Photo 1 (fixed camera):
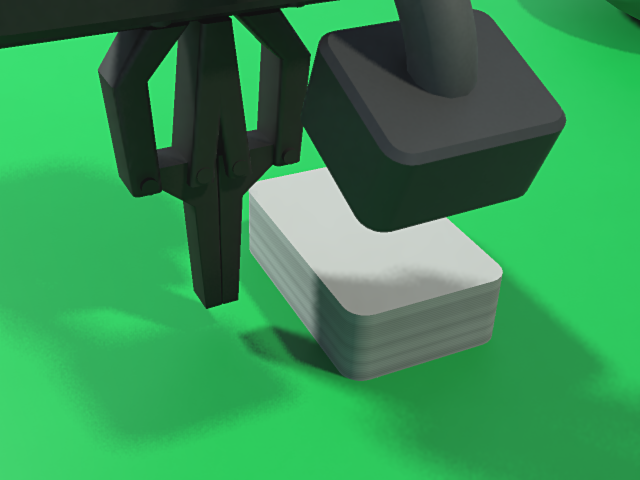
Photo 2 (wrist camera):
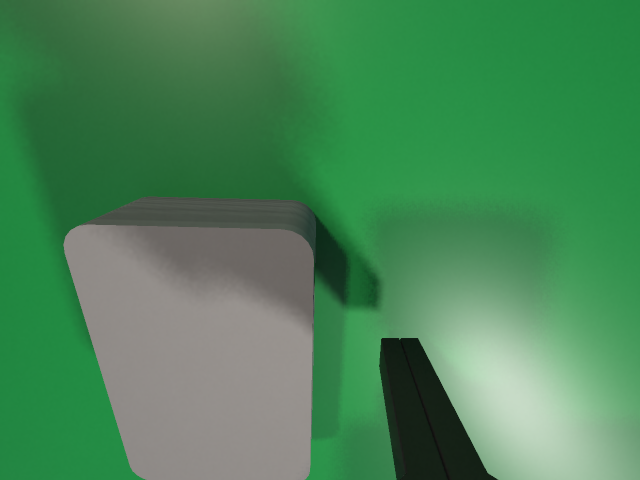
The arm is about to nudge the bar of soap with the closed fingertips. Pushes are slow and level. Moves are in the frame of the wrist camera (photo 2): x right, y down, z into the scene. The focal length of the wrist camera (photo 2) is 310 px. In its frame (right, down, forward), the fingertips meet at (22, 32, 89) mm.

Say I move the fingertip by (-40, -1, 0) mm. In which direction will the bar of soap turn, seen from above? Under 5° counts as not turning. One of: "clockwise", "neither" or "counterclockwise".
neither
